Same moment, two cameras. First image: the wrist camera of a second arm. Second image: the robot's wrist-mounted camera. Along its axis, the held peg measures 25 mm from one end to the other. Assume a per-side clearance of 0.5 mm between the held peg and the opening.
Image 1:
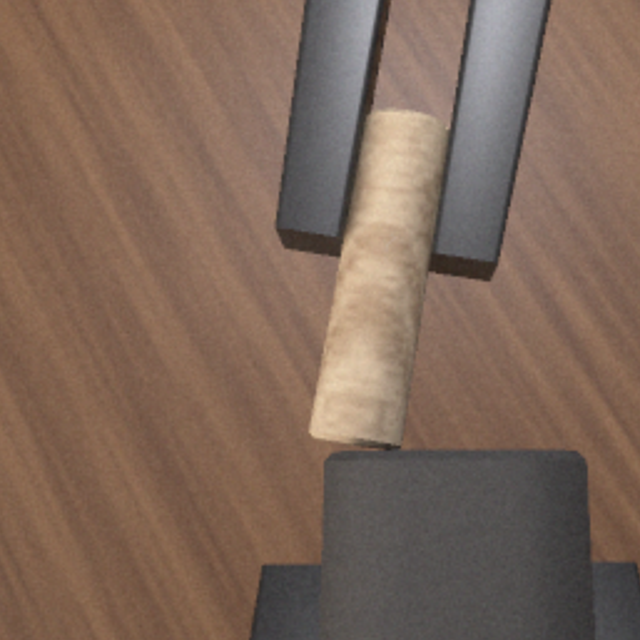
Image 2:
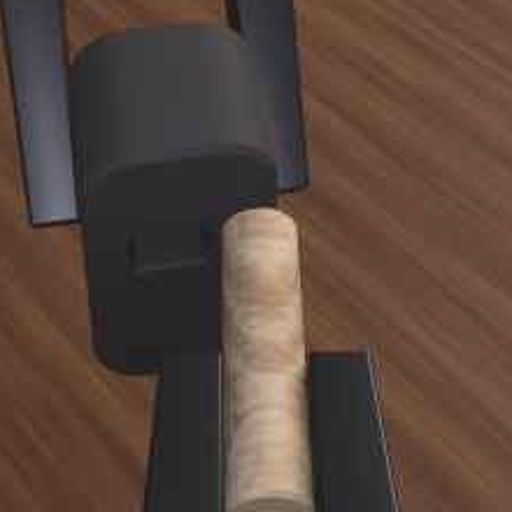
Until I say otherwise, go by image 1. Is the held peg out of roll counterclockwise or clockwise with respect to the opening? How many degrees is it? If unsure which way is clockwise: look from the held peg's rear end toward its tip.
Clockwise, 8°
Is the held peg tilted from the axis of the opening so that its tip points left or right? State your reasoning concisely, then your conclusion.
Tip at x=354, y=444
20 mm back along its center line: x=397, y=185
If it were straight, that would be at x=359, y=181
The difference has a component of 38.6 px right
At about 12.26 px/mm, that's 38.6 / 12.26 = 3.1 mm
Its rear end leans asin(3.1 / 20) = 9° that way, so its tip points left
Final answer: Left
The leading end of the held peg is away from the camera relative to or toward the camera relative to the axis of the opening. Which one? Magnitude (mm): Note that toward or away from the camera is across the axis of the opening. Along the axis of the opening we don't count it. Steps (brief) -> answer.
Image 1: tip at x=354, y=444, opening at x=465, y=454
Image 2: tip at x=259, y=228, opening at x=170, y=250
Let g be the gap along the axis, d the offset away from image 1's camera, and s the offset to the right in image 1
s ≈ -8.5 mm
In image 1 it looks 0.7 mm out along the axis: 1.0 g - 0.02 d = 0.7
In image 2 it looks -0.4 mm out along the axis: 0.83 g + 0.56 d - 0.04 s = -0.4
Solving: g = 0.7 mm, d = -2.3 mm
Final answer: Toward, 2.3 mm
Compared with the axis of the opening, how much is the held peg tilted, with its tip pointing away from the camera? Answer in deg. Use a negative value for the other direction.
0
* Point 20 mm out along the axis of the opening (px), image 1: x=462, y=195
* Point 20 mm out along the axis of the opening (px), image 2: x=200, y=464
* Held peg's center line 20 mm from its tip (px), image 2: x=267, y=443
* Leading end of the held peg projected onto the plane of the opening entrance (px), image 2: x=258, y=222
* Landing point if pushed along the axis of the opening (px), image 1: x=354, y=453
